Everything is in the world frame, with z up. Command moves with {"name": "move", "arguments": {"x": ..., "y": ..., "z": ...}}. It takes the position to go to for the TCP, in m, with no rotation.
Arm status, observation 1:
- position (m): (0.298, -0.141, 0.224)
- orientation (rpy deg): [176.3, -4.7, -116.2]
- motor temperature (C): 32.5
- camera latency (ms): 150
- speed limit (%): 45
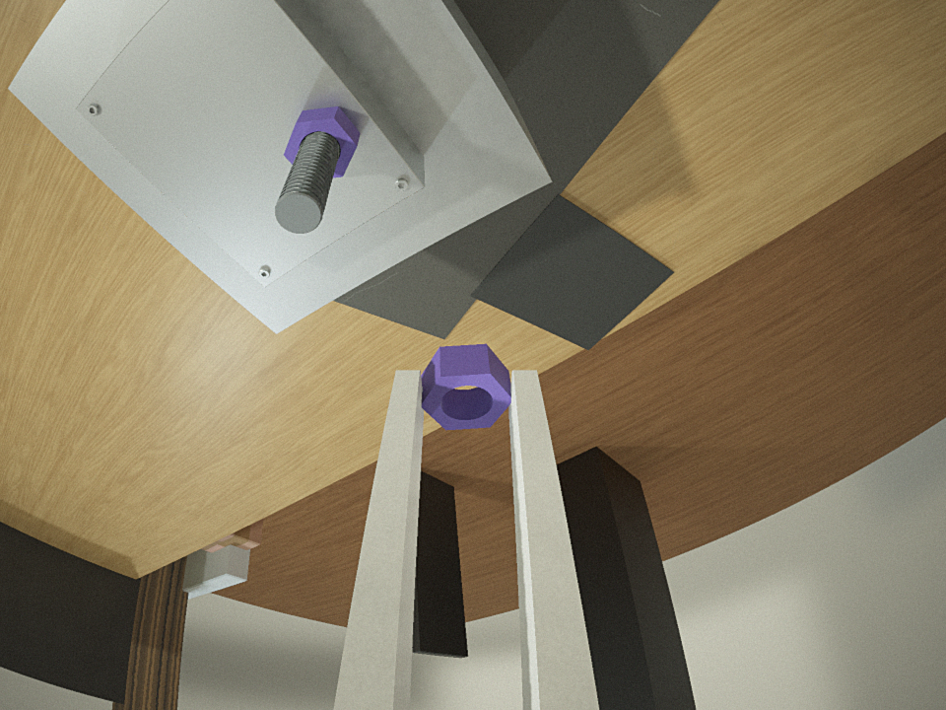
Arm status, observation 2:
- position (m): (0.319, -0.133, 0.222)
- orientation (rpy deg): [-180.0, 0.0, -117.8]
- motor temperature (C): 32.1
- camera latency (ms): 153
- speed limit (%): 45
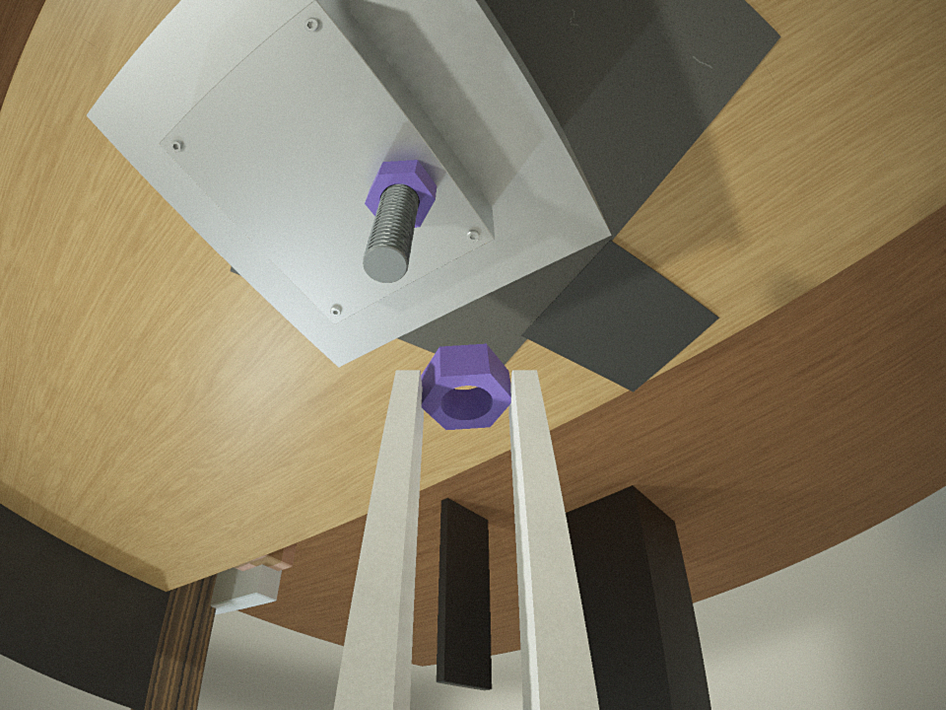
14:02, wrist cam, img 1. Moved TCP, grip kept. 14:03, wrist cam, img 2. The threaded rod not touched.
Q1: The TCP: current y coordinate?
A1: -0.133 m
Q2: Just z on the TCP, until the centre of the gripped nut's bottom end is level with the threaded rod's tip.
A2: {"name": "move", "arguments": {"x": 0.319, "y": -0.133, "z": 0.204}}
